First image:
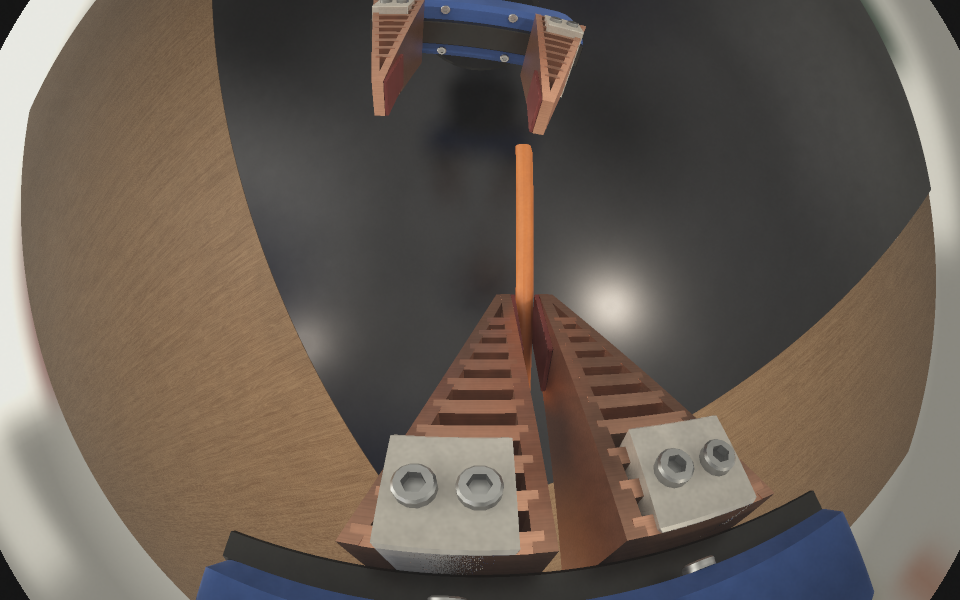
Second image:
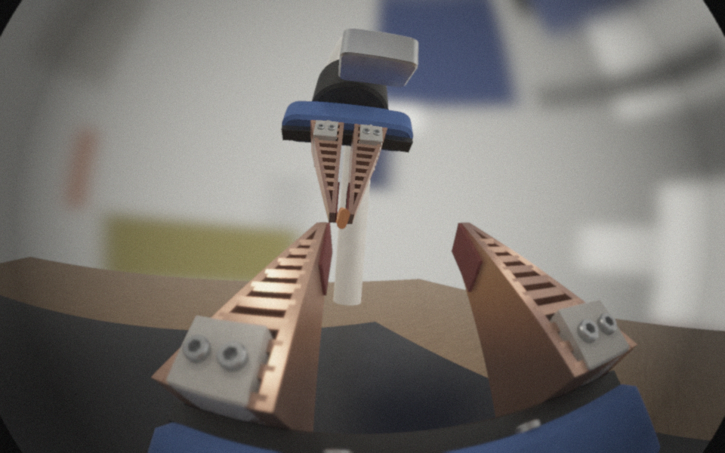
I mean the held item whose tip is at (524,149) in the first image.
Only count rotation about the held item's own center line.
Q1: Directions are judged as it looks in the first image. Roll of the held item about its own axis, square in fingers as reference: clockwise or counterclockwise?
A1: Counterclockwise
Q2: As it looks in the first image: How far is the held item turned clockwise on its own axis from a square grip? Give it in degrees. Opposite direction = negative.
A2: -14
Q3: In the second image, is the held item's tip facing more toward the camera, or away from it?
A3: Toward
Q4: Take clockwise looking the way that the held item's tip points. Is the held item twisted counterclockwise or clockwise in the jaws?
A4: Counterclockwise
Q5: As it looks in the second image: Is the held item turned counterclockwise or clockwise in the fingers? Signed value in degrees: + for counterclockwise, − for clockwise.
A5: -14
